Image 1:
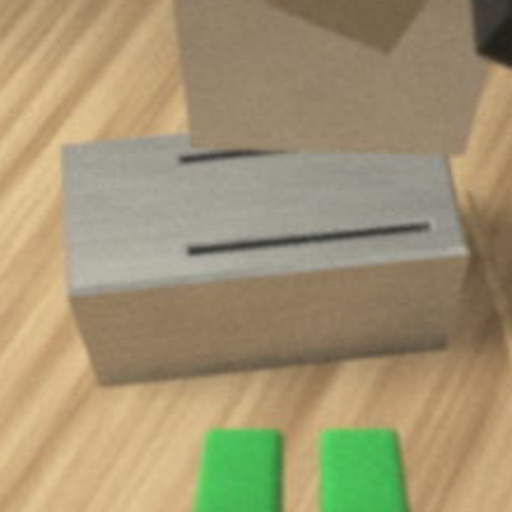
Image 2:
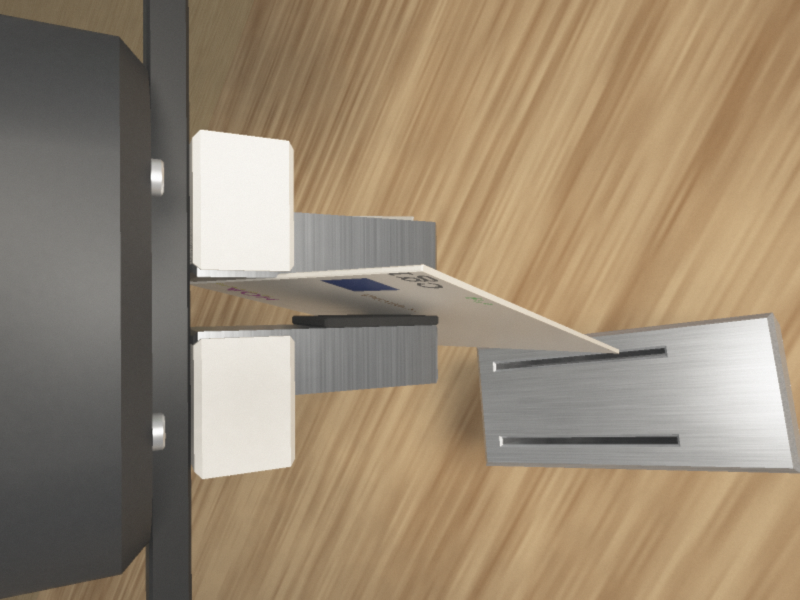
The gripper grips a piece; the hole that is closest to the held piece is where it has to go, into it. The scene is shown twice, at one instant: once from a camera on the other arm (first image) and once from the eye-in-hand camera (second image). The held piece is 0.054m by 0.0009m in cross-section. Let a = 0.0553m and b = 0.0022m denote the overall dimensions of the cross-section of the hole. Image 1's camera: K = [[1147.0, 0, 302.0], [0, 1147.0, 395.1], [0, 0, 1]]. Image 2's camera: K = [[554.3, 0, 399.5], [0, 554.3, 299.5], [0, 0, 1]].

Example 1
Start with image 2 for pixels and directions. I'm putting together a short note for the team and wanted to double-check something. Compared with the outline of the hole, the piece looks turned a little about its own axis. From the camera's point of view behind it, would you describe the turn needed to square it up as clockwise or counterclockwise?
Counterclockwise
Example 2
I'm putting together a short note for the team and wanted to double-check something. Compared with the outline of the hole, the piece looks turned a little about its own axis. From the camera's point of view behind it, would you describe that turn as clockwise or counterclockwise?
Clockwise
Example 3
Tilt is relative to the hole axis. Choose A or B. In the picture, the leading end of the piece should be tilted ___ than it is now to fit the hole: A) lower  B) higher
B
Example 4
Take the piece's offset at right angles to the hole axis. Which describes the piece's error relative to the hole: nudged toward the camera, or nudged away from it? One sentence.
It's nudged away from the camera.
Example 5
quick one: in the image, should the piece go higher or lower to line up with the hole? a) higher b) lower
b
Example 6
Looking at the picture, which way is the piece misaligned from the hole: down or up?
Up
